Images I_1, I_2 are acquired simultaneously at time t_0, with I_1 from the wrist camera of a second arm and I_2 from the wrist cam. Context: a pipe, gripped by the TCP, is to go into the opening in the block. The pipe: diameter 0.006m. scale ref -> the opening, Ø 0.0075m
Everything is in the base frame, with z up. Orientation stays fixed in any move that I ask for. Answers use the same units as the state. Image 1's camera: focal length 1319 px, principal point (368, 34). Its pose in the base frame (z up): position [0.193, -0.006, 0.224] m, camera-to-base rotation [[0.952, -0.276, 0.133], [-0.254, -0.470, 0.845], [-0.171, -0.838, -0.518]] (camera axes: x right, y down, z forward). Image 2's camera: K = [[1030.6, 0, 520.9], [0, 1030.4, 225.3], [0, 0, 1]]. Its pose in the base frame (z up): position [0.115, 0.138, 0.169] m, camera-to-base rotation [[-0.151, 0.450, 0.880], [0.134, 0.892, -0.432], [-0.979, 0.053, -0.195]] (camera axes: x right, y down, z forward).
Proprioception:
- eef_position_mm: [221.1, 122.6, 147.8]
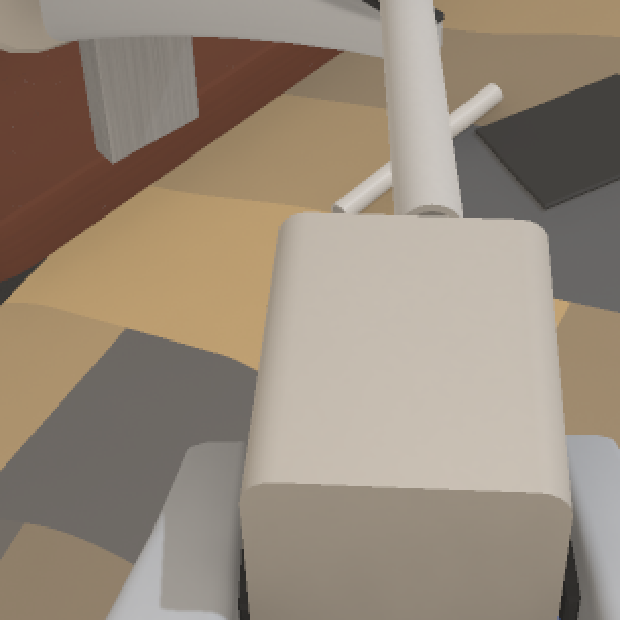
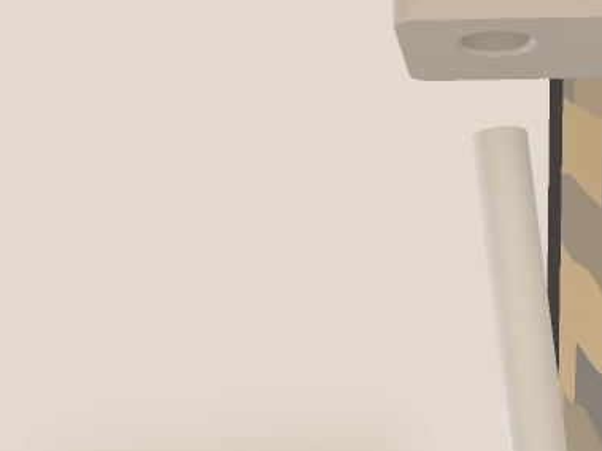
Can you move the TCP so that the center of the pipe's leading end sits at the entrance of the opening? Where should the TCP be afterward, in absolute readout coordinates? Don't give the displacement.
[214.5, 115.5, 148.1]
